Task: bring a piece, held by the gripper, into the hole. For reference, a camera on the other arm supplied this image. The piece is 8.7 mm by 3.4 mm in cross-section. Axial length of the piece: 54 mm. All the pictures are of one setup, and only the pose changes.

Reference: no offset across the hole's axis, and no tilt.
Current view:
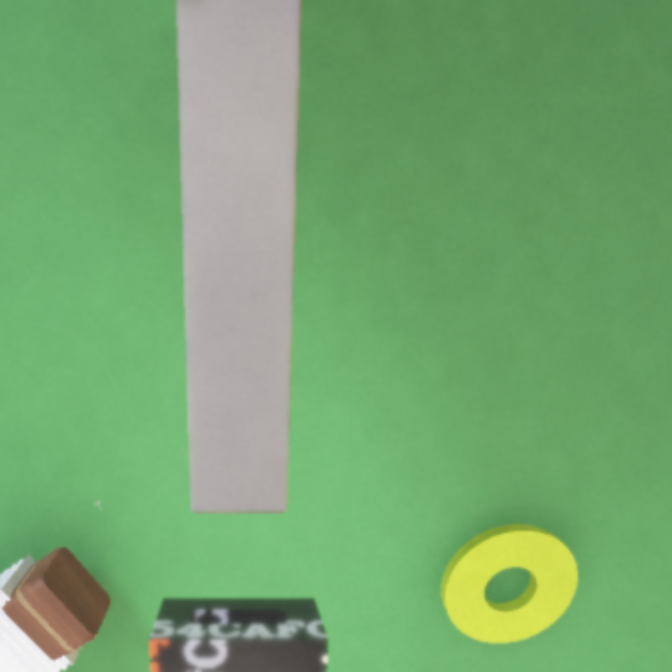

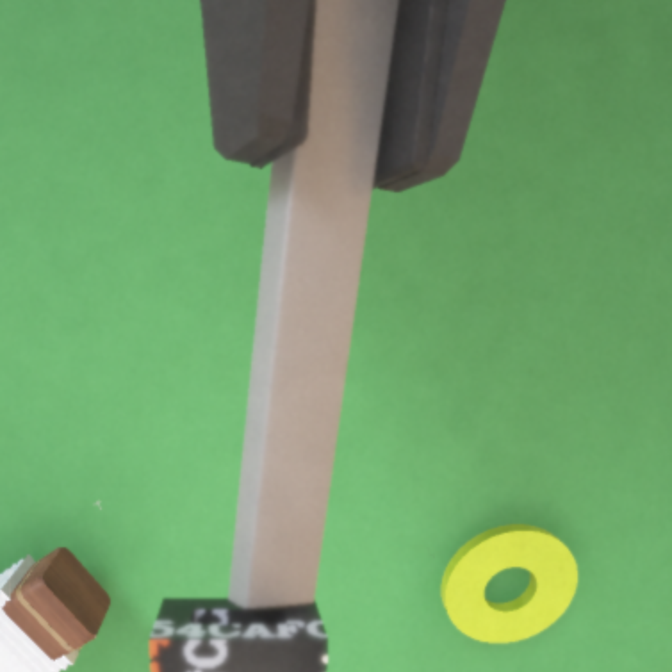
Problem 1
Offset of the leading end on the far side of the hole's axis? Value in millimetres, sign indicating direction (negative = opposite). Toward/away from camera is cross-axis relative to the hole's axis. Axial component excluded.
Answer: 2.2

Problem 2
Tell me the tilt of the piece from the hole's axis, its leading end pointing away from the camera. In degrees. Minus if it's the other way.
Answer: -5

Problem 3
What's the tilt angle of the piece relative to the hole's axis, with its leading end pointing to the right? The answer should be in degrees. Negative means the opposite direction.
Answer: -6

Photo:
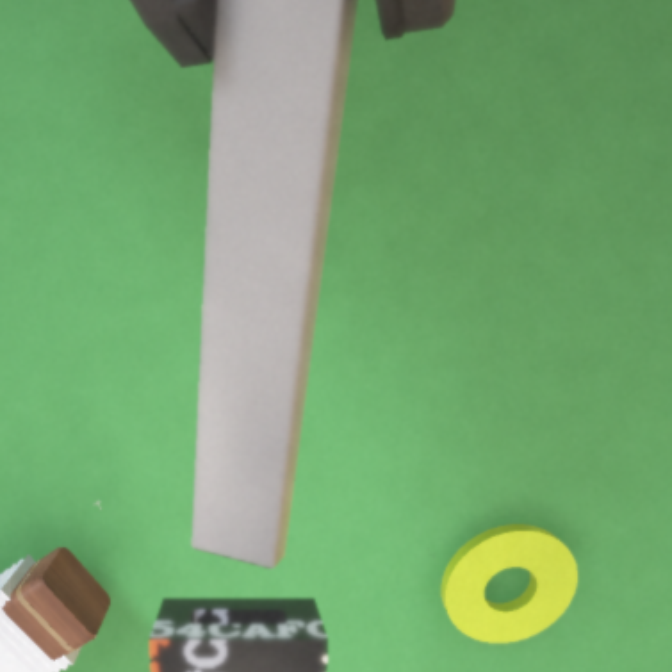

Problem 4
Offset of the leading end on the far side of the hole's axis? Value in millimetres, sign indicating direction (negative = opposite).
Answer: 1.7

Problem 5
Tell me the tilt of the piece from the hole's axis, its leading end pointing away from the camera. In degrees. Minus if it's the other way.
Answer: 9

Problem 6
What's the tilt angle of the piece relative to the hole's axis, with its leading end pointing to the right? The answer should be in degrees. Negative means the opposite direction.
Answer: -5
